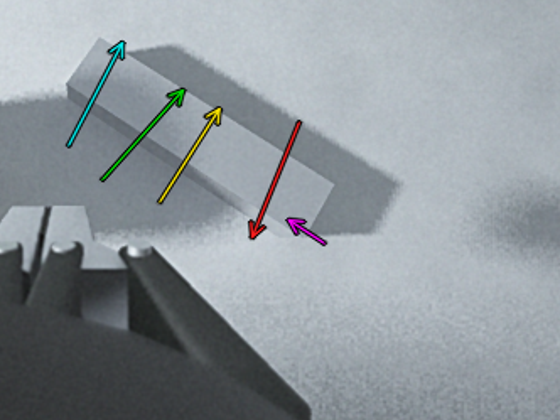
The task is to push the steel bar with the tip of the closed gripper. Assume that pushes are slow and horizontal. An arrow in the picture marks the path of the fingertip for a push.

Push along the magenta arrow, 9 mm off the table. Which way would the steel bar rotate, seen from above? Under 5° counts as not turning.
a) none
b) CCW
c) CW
a
